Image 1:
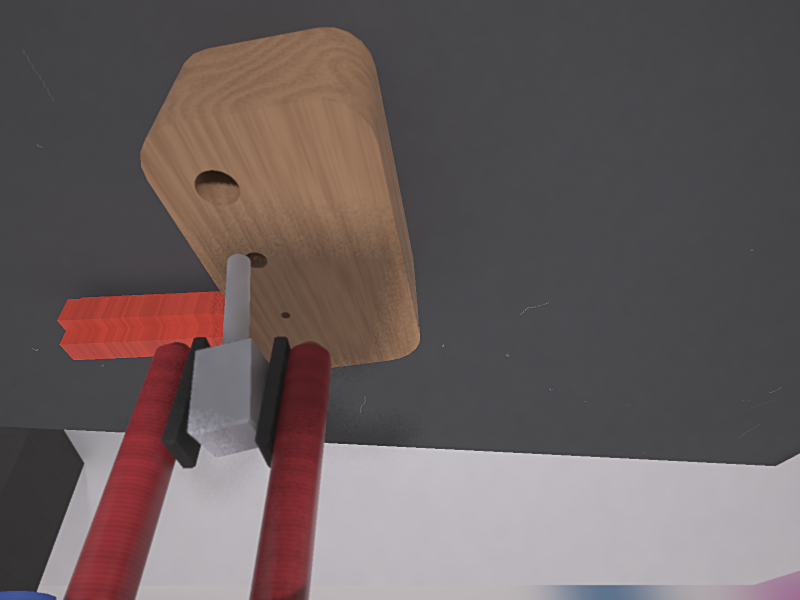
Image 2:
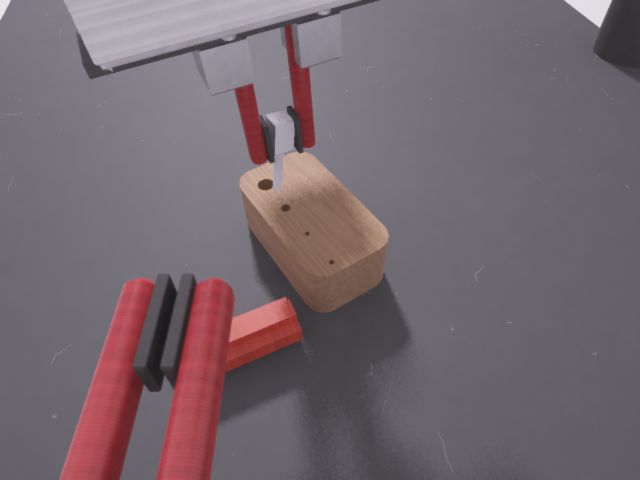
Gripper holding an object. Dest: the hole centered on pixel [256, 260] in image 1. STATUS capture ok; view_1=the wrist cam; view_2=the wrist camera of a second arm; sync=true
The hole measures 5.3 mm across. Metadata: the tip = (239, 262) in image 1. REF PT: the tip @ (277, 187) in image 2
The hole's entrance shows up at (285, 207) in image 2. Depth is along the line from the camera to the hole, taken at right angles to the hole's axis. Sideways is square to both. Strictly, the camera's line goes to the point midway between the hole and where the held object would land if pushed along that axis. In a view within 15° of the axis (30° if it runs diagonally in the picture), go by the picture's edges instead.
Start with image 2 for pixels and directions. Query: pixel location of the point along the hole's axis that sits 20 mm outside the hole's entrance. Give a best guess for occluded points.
(282, 179)
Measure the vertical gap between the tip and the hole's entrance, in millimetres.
8.1
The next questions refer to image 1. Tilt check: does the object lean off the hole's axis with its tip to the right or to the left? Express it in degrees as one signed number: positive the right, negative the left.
-7
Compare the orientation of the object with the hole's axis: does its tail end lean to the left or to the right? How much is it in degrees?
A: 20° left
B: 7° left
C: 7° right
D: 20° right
C
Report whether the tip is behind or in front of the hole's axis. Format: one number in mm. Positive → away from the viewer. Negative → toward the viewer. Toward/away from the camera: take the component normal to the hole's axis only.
-6.9
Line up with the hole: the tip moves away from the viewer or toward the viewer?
Away
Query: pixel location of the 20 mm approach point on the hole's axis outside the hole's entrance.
(242, 328)
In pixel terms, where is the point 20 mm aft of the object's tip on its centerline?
(236, 336)
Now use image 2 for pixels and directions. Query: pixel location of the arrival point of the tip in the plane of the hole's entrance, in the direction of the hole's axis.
(278, 198)
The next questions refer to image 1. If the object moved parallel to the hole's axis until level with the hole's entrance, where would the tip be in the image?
(244, 236)
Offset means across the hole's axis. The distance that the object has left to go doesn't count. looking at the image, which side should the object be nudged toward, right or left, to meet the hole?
right
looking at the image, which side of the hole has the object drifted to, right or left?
left
